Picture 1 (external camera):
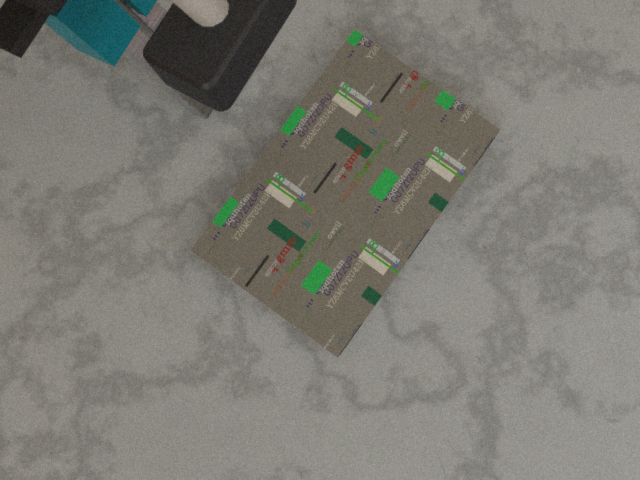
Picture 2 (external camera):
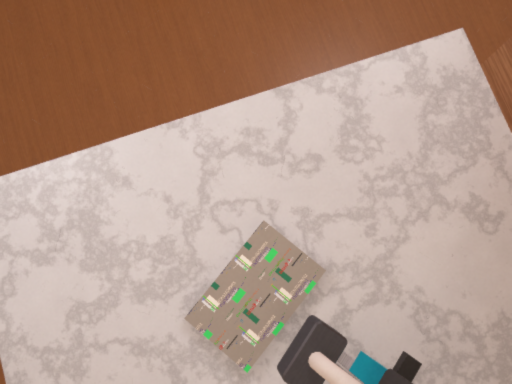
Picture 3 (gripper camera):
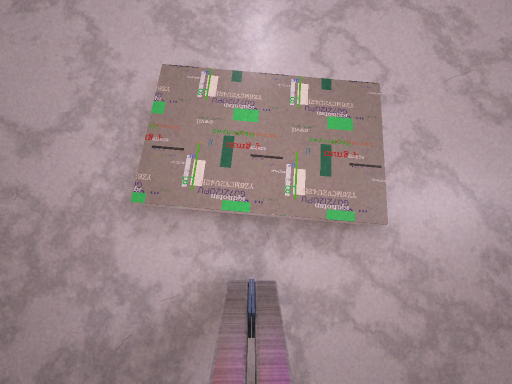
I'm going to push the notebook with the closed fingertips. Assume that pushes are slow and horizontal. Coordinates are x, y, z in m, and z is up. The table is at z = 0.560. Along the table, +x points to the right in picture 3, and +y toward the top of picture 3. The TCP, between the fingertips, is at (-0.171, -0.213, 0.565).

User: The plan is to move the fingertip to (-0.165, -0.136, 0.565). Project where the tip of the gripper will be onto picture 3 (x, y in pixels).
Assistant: (262, 155)

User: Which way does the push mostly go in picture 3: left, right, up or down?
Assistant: up

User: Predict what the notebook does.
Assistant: It slides along with almost no turn.

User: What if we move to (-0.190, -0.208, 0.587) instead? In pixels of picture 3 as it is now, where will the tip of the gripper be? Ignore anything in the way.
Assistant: (207, 290)

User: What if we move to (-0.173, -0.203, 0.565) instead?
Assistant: (248, 269)

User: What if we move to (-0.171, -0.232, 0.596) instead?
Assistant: (251, 366)
